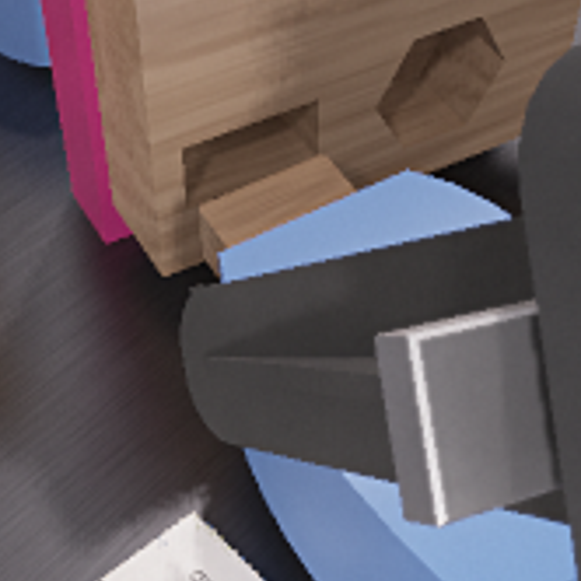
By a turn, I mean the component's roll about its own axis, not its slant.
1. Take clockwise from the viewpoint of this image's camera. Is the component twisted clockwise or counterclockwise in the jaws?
counterclockwise
